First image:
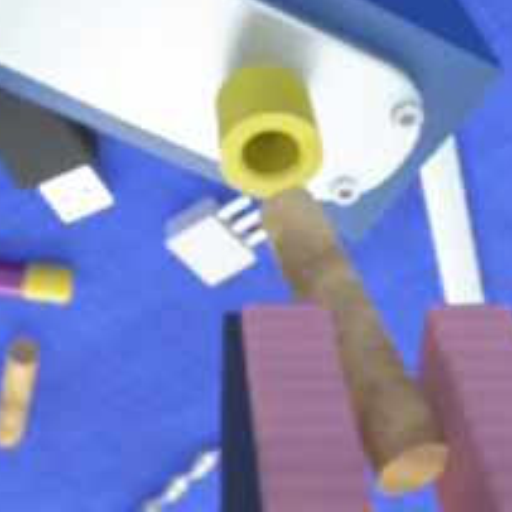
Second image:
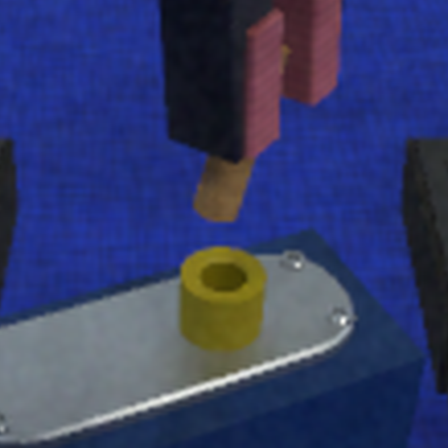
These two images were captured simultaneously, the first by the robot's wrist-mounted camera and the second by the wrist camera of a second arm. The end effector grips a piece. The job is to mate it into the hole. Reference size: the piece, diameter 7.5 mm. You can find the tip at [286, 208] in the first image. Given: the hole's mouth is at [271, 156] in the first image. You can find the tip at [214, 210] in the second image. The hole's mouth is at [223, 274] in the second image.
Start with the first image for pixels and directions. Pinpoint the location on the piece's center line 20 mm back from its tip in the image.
[362, 364]
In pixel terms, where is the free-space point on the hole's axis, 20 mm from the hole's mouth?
[292, 277]
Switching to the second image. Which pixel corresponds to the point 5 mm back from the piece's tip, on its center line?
[222, 184]
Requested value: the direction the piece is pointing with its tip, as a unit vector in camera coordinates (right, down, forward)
[-0.26, 0.89, 0.37]
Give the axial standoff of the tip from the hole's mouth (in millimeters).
12
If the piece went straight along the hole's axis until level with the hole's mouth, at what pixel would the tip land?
[210, 267]
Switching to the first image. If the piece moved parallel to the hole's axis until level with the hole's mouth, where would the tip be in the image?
[274, 140]
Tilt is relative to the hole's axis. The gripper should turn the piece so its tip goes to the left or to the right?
So the tip goes to the right.
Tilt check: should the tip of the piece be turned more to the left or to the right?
right
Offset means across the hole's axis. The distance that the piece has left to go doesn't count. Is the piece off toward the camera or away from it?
toward
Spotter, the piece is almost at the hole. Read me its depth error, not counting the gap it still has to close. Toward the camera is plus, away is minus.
+3 mm
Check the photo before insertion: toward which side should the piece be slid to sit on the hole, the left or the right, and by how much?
The left, 1 mm
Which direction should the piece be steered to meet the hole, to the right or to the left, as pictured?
It should be steered to the left.
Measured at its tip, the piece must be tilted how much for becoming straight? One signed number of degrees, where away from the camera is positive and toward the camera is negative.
+8°
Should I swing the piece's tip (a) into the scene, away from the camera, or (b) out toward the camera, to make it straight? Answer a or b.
a
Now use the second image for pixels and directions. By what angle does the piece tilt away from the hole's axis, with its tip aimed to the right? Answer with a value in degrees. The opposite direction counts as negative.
-12
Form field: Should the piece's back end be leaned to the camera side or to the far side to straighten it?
The back end should be leaned 10° to the camera side.
